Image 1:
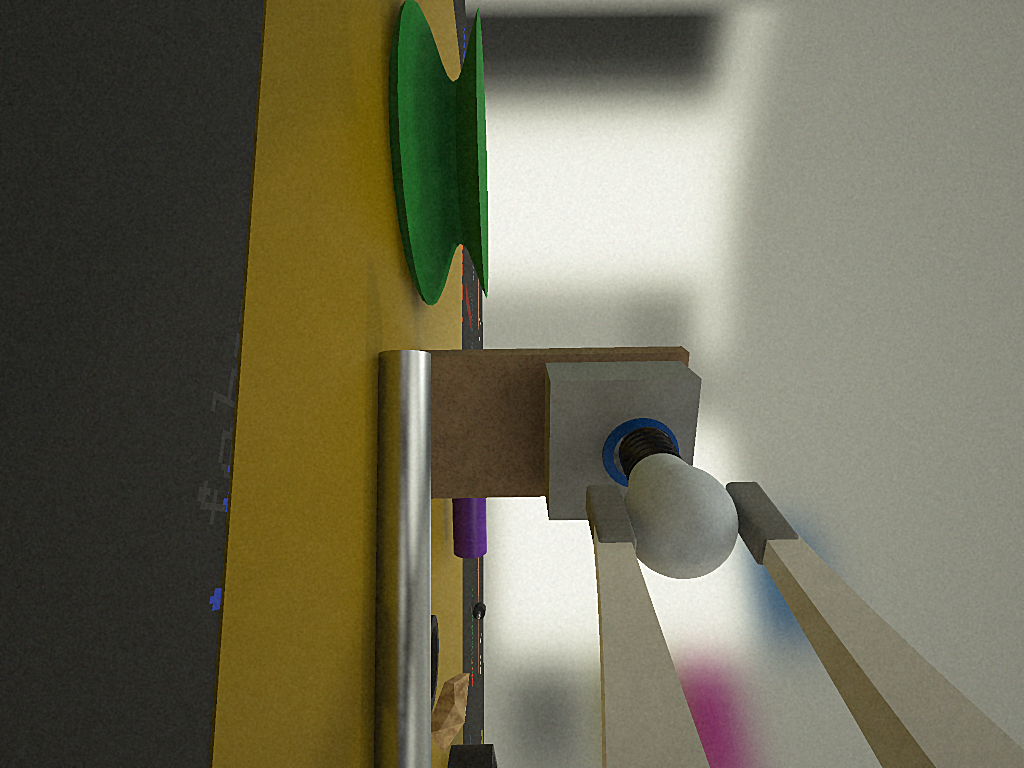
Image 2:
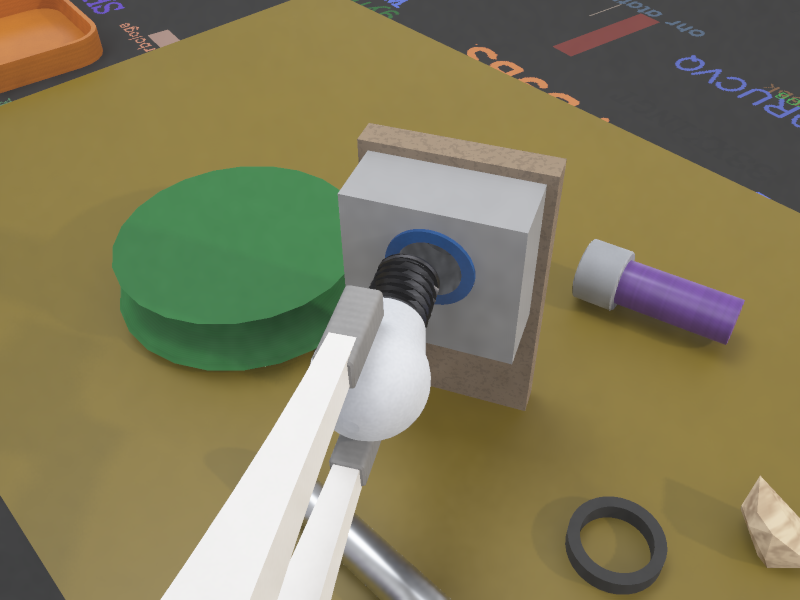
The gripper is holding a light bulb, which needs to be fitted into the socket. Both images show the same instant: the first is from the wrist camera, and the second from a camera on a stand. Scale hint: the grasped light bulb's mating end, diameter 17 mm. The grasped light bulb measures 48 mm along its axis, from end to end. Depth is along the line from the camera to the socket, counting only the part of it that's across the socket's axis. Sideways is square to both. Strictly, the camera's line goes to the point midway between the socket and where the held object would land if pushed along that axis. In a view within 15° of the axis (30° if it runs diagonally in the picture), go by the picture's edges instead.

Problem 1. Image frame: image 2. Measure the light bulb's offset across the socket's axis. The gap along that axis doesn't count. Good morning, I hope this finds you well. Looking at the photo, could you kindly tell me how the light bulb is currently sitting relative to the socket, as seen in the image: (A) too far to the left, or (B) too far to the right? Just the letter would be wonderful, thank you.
A

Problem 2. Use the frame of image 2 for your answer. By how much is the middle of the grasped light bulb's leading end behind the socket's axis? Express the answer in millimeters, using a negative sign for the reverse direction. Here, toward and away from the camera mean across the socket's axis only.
1.3

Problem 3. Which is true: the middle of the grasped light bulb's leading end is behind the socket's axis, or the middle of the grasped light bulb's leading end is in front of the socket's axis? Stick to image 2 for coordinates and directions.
behind

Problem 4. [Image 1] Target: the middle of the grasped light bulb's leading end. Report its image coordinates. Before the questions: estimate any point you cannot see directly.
(644, 449)

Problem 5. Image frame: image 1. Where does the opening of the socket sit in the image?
(640, 454)

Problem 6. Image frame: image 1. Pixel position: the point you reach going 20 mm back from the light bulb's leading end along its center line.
(662, 486)

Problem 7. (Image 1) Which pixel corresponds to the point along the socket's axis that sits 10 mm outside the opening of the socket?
(649, 469)

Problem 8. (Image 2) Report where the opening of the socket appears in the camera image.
(428, 269)

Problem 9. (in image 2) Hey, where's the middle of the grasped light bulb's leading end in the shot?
(409, 276)

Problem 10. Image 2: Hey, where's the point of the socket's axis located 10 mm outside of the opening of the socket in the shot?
(416, 294)

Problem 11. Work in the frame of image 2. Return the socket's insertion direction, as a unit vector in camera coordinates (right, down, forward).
[0.34, -0.65, 0.68]

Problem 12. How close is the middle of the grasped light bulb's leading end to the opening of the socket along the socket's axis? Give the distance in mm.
4.3 mm

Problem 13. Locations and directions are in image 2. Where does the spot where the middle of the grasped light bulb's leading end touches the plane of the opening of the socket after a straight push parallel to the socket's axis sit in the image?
(414, 266)

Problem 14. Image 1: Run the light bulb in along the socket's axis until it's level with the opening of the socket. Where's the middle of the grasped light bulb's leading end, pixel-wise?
(641, 443)
